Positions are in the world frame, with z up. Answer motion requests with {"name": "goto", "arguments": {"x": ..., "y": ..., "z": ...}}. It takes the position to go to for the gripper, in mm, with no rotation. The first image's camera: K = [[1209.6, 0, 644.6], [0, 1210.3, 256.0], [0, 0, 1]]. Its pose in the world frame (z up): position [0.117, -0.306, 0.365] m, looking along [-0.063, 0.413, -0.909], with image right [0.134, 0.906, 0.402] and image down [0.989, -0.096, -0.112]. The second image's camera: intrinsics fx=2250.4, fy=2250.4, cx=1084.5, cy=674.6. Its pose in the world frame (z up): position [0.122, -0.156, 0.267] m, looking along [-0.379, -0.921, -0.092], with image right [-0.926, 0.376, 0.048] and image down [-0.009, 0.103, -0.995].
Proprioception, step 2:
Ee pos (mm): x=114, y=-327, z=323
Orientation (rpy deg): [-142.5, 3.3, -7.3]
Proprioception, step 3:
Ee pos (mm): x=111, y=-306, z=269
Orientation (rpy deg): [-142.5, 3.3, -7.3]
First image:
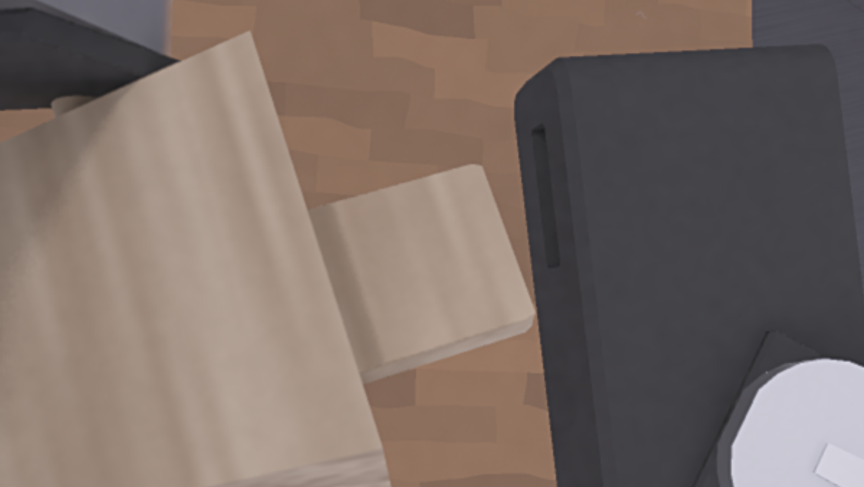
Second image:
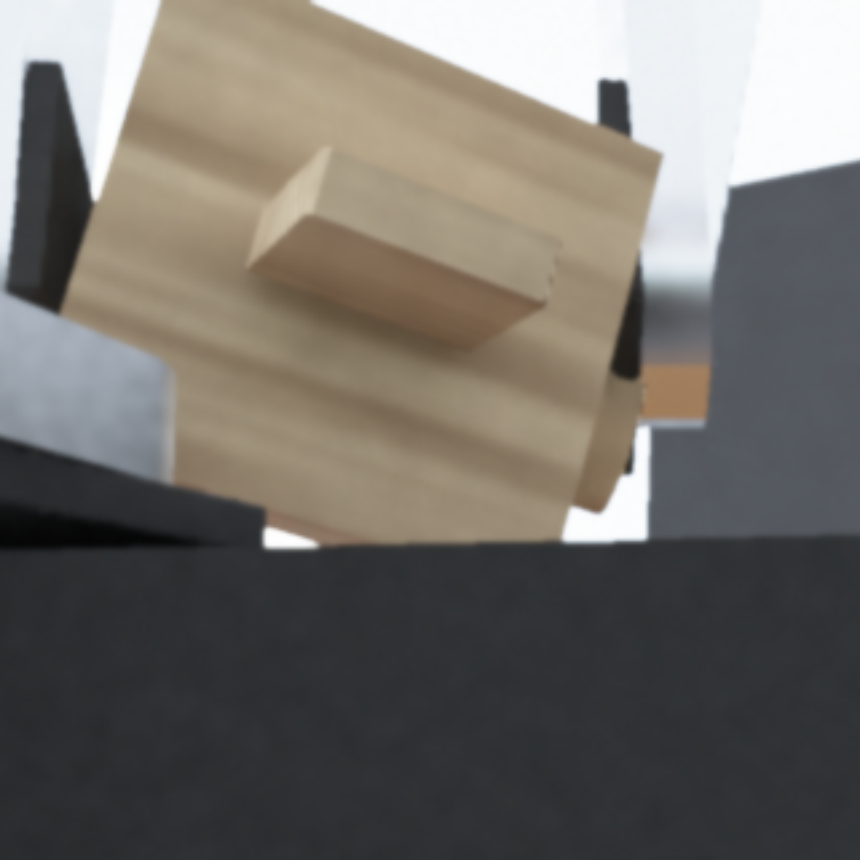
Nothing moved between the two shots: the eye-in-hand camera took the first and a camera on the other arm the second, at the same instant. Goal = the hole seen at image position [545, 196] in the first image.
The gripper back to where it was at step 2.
{"name": "goto", "arguments": {"x": 114, "y": -327, "z": 323}}
